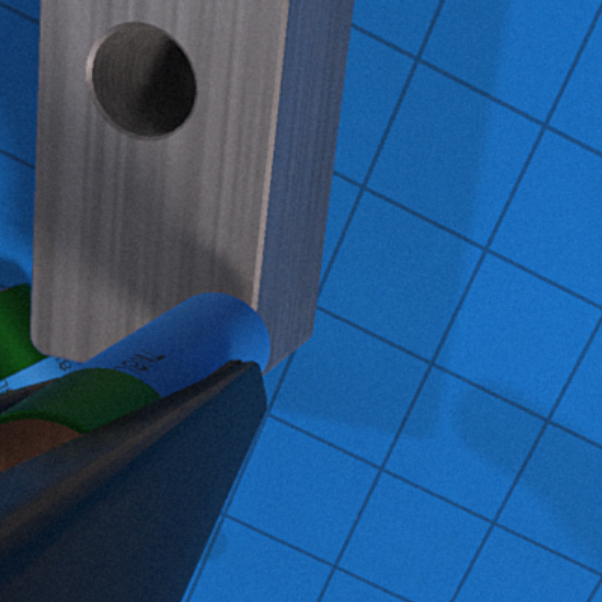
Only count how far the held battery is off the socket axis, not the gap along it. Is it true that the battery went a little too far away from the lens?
No

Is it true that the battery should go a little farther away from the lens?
Yes

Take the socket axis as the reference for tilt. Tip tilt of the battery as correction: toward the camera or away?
As correction, the tip should be tilted 6.7° toward the camera.

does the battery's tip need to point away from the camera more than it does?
no

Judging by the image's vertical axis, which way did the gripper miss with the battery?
Down

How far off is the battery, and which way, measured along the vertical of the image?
36.3 mm toward the bottom

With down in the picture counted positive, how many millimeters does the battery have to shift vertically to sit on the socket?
-36.3 mm
